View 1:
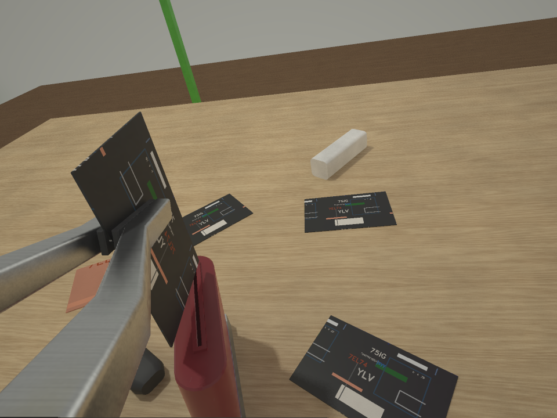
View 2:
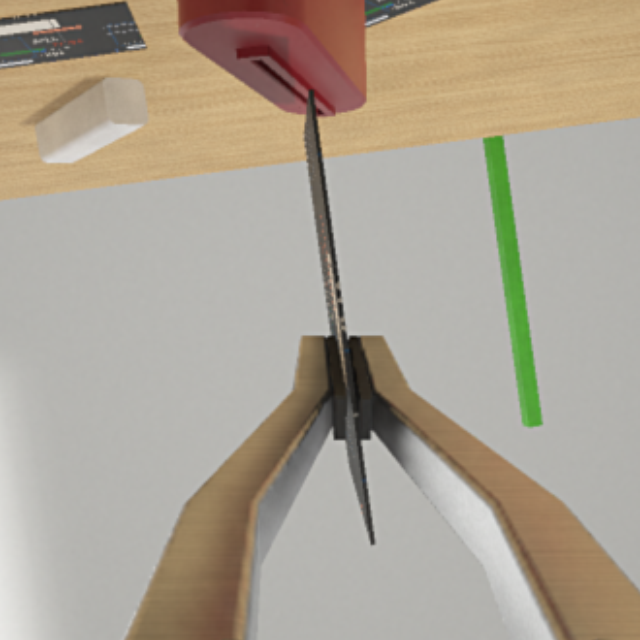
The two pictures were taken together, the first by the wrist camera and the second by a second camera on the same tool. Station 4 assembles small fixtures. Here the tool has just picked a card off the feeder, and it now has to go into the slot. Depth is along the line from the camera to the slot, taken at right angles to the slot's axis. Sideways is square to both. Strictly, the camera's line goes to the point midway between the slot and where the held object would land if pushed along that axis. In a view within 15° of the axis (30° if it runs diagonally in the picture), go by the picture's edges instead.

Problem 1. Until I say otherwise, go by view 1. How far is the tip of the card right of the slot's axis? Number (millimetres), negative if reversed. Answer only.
-4.3
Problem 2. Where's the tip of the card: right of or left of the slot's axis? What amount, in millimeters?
4.3 mm left
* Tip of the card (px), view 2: (307, 116)
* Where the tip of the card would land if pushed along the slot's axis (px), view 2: (306, 87)
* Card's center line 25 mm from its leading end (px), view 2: (323, 231)
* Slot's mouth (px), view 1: (196, 299)
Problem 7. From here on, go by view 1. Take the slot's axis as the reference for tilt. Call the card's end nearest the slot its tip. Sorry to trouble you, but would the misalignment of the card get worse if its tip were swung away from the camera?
No
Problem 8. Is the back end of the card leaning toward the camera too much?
No
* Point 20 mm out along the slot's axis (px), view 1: (188, 272)
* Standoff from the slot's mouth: 6.1 mm
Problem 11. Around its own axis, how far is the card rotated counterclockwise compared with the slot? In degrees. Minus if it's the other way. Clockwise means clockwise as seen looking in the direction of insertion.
-15
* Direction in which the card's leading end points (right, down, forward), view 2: [-0.14, -0.99, -0.10]
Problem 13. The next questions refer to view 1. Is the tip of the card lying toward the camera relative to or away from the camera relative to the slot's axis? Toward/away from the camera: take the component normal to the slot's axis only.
Toward
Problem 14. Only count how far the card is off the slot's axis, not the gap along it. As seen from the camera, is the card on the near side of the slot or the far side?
near
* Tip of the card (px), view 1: (186, 298)
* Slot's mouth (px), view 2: (294, 92)
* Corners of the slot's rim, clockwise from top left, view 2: (252, 61), (261, 61), (324, 114), (318, 115)
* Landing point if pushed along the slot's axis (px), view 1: (189, 306)
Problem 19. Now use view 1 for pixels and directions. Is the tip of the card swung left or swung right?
It's swung right.
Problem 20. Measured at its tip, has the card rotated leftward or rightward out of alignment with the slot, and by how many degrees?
Rightward, 5°
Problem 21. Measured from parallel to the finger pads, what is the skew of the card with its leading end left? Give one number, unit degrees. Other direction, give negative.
-8
